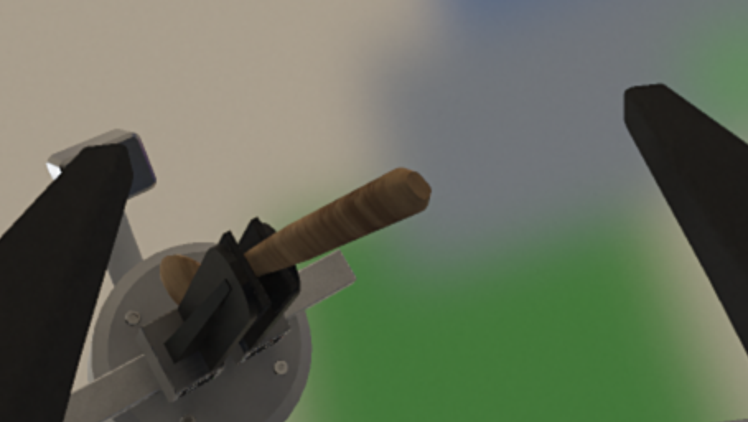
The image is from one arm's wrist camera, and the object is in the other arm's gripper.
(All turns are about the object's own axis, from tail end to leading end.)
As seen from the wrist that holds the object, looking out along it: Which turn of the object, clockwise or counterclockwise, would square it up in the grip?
Counterclockwise
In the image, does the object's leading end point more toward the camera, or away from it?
Toward
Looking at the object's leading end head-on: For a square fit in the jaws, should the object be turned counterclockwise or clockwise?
Clockwise
